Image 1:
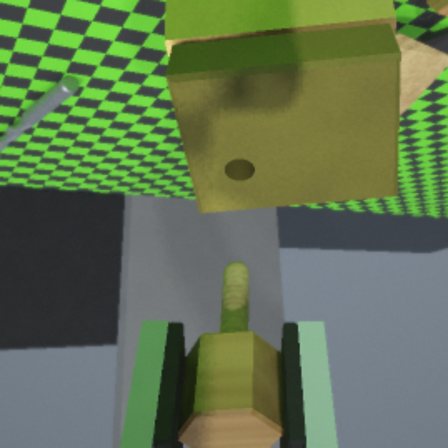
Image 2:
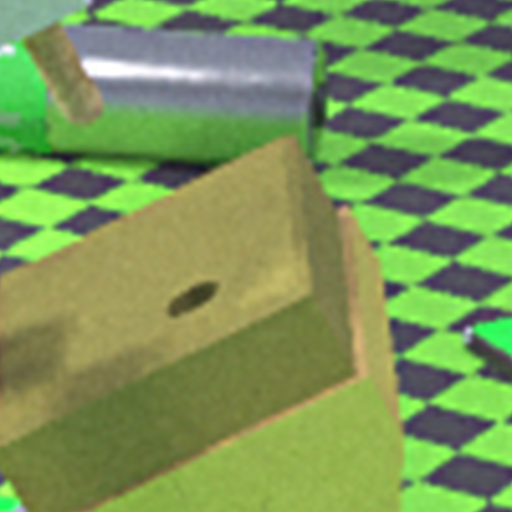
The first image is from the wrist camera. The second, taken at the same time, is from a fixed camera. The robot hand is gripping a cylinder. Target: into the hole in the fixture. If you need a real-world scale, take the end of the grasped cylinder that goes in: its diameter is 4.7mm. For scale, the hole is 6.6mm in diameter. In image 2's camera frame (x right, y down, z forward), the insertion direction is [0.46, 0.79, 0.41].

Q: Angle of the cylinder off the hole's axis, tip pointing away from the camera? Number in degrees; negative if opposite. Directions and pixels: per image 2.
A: 0.7
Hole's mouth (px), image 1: [239, 170]
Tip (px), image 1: [236, 263]
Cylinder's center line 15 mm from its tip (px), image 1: [233, 344]
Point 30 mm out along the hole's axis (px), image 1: [236, 295]
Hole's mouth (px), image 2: [192, 298]
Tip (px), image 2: [92, 121]
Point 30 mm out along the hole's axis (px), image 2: [61, 72]
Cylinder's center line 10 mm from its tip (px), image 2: [48, 45]
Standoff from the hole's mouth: 23.5 mm
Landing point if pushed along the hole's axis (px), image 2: [194, 298]
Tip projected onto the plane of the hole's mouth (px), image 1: [239, 170]
